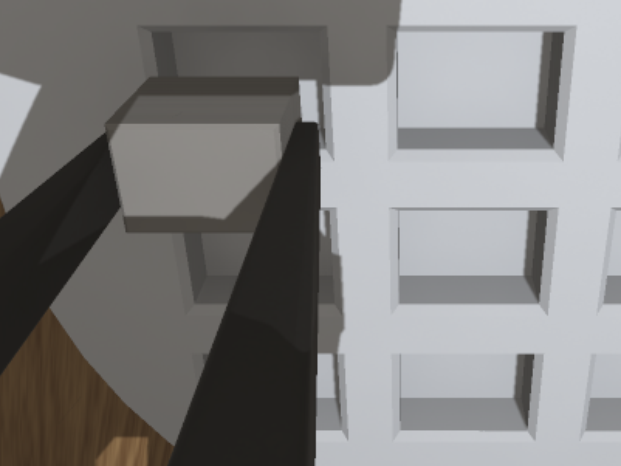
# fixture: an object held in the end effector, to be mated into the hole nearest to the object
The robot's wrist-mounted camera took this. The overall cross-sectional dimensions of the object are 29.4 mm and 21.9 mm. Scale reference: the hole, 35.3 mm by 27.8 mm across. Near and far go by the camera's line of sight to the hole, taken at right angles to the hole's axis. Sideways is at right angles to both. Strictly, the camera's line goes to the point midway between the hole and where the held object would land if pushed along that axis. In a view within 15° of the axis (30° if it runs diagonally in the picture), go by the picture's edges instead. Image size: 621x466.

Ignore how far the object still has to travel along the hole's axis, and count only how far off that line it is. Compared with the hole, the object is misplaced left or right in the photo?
Right
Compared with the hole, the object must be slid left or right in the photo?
Left
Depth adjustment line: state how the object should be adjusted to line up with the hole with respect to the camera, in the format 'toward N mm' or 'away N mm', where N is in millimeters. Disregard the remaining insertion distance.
toward 2 mm
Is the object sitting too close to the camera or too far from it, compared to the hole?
Too far
